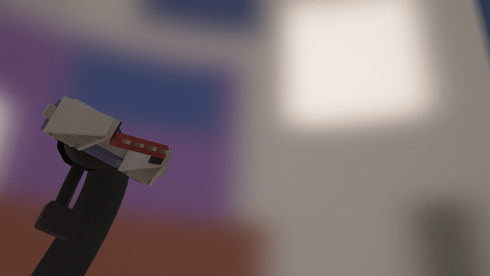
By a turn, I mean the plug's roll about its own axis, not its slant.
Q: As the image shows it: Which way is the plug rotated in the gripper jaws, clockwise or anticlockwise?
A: anticlockwise
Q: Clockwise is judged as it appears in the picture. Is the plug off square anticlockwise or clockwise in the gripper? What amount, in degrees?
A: anticlockwise, 14 deg
